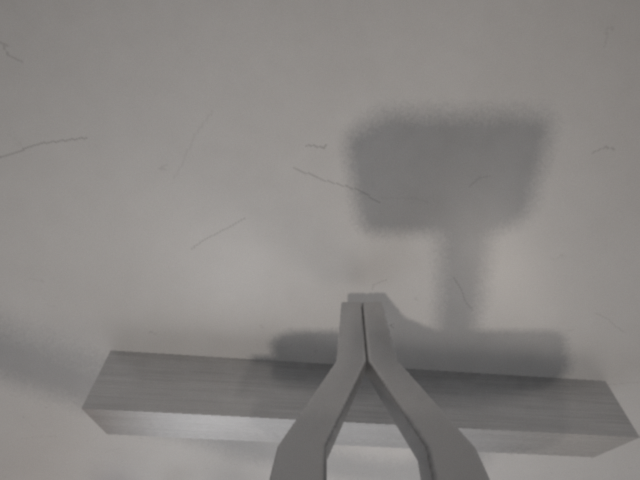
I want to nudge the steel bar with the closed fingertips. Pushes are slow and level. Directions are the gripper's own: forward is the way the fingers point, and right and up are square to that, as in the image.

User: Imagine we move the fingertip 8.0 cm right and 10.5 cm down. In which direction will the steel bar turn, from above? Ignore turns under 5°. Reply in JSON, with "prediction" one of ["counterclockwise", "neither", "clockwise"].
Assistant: {"prediction": "clockwise"}
